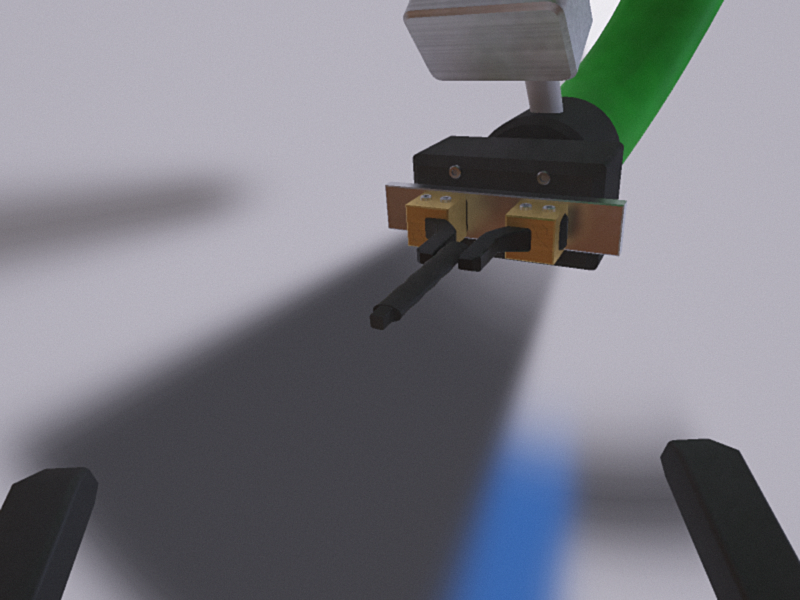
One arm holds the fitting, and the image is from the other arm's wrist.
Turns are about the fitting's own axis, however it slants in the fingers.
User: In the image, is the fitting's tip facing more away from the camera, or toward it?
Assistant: Toward
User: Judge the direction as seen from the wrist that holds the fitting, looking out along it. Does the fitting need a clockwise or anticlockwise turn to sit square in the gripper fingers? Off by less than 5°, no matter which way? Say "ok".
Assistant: ok
